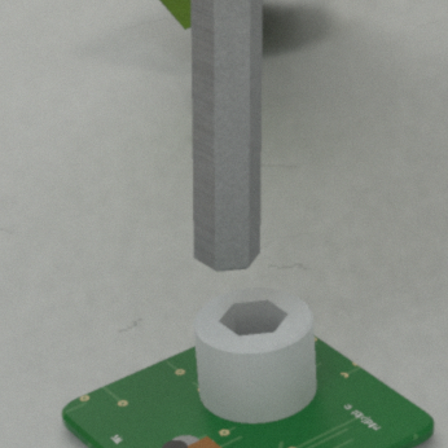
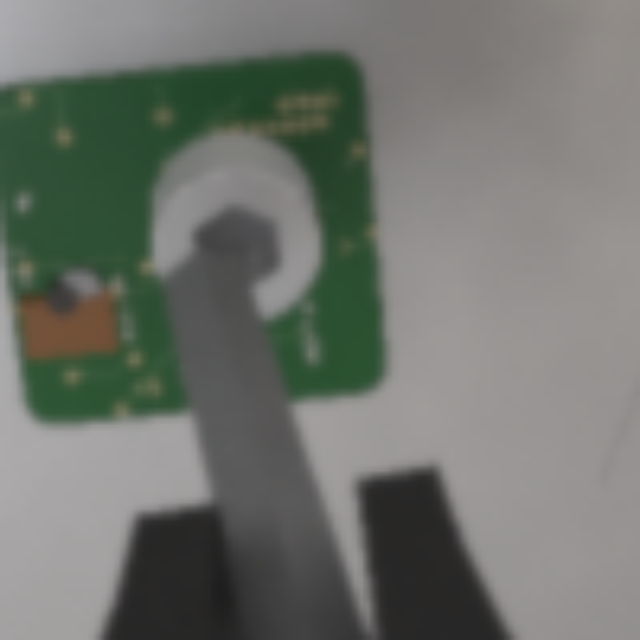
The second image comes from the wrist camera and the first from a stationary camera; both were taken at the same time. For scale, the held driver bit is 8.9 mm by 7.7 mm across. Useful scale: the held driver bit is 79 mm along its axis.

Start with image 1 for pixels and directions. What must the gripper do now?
Tilt the held driver bit's rear end 4° to the left and 2° nearer to the camera, pivoting on its leading end. Roll it 5° clockwise, as seen from its rear end. Shift the held driver bit 3.0 mm to the right and 1.5 mm further from the camera. Then slide it straight in.
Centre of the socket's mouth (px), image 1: [253, 317]
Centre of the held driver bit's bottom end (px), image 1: [227, 258]
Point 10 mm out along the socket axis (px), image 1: [249, 254]
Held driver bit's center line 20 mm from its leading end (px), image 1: [227, 119]
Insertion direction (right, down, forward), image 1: [0.02, 0.88, 0.48]
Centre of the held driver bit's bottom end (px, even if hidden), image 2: [205, 289]
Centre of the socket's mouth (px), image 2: [237, 249]
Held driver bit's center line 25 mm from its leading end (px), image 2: [237, 401]
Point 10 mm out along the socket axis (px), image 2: [241, 287]
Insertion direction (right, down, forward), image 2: [-0.08, -0.30, 0.95]
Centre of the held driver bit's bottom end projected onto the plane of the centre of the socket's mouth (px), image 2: [202, 249]
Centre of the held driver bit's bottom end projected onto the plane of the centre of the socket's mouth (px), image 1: [231, 325]
